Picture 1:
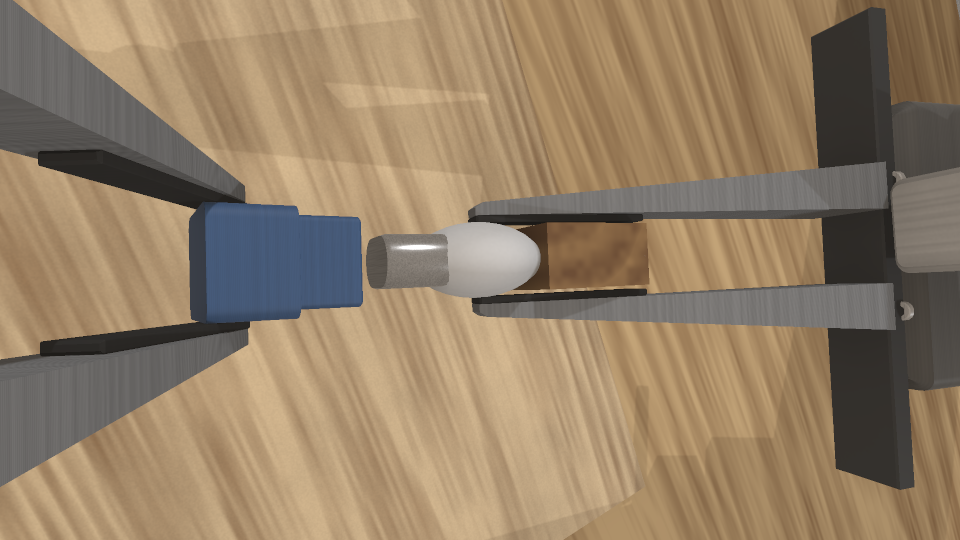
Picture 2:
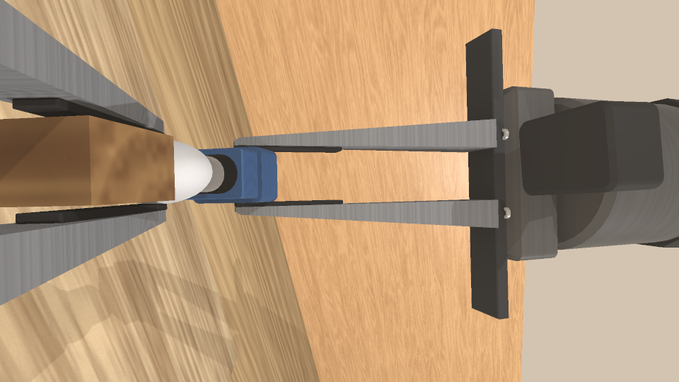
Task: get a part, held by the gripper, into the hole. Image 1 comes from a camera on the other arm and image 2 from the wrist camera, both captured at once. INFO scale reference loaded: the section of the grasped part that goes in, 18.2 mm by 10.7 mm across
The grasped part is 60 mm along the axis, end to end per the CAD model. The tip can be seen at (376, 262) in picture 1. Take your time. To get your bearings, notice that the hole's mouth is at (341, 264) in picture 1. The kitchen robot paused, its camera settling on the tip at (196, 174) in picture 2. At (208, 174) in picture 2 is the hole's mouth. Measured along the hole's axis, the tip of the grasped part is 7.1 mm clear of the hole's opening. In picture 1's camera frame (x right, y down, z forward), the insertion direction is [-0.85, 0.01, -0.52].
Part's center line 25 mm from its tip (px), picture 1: (488, 259)
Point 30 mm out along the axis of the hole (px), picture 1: (473, 263)
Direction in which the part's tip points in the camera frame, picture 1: [-0.91, 0.03, -0.41]
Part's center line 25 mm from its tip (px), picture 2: (150, 171)
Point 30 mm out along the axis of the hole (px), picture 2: (144, 169)
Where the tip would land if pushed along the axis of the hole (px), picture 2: (208, 175)
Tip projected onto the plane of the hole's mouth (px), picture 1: (341, 262)
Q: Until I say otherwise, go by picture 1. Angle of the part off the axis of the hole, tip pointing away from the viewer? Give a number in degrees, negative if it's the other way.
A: +7
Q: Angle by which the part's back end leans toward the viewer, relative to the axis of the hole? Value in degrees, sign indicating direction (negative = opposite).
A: +7
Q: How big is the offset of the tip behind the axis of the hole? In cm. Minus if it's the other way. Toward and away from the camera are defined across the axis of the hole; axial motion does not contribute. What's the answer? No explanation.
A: 0.00
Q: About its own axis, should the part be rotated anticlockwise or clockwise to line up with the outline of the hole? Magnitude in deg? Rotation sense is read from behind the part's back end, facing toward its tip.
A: 0°
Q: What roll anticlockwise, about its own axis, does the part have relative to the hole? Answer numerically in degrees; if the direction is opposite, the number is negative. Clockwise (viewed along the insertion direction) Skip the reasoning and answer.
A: 0
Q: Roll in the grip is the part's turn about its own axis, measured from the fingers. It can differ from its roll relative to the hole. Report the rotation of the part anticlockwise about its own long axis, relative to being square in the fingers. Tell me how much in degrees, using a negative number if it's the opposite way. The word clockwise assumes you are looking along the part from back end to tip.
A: 0
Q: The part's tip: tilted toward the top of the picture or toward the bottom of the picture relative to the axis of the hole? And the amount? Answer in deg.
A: Down, 1°
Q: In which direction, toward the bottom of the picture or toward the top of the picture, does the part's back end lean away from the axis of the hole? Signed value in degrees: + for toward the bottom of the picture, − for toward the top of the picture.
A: -1
